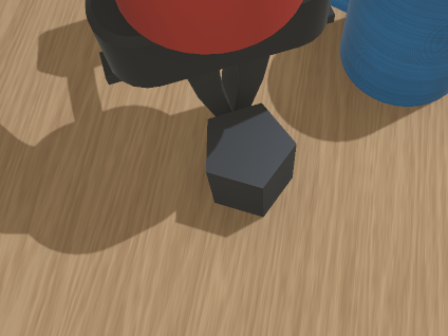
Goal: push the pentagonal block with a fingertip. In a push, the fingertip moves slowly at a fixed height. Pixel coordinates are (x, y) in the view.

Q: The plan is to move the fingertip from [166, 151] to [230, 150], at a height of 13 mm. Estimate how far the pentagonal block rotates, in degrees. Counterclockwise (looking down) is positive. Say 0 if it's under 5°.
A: -19
